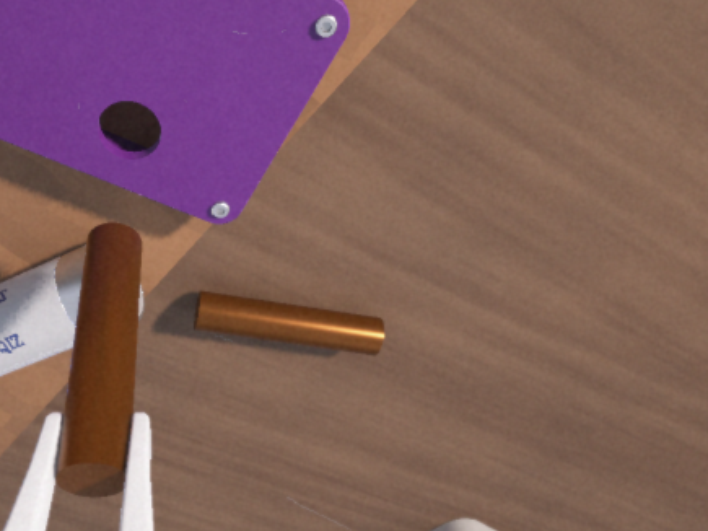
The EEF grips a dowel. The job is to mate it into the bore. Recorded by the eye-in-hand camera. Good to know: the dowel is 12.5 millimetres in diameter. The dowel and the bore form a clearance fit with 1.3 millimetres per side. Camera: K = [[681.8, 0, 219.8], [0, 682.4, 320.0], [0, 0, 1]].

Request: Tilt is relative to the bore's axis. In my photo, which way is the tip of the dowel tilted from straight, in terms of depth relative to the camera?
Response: Toward the camera
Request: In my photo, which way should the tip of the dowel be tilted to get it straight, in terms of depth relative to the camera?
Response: Away from the camera
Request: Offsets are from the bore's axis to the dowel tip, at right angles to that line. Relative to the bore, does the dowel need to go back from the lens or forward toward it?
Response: Forward toward the lens, 15.5 mm.
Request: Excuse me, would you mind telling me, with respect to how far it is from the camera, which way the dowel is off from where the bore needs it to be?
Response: Too far from the camera
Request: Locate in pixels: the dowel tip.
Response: (114, 243)
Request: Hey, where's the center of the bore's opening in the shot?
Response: (129, 131)
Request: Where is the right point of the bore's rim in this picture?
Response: (160, 138)
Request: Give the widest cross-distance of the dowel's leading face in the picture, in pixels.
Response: 56
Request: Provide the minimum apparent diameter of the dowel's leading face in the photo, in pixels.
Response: 40
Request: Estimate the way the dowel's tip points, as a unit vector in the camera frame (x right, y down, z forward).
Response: [-0.04, -0.76, 0.65]
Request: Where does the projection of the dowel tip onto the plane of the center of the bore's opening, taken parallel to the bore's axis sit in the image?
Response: (125, 187)
